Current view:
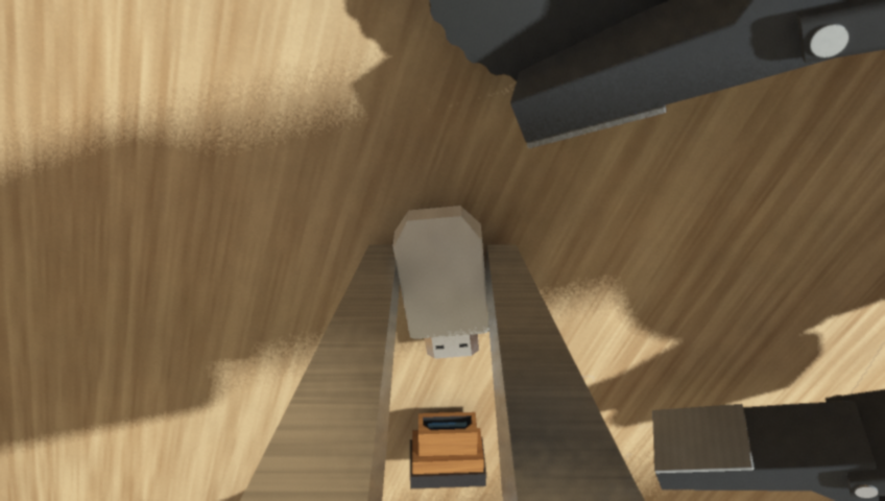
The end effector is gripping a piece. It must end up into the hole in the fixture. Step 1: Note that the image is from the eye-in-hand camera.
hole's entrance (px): (447, 423)
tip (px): (453, 351)
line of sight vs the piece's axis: 45°
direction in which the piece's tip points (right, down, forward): [0.11, 0.81, 0.58]
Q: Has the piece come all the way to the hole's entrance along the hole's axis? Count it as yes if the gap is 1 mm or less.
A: no
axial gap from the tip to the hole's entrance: 28.9 mm
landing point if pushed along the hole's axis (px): (452, 422)
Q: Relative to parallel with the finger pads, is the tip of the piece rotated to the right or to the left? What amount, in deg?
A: right, 6°
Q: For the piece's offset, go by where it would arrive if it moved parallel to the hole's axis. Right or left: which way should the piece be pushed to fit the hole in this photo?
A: It should be pushed to the left.
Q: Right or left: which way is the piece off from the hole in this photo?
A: It's off to the right.
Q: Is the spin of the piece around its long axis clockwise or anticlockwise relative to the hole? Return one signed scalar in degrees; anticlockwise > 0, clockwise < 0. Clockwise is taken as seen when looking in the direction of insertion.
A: -2
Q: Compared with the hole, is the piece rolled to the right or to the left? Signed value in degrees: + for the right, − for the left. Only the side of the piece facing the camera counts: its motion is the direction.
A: -2
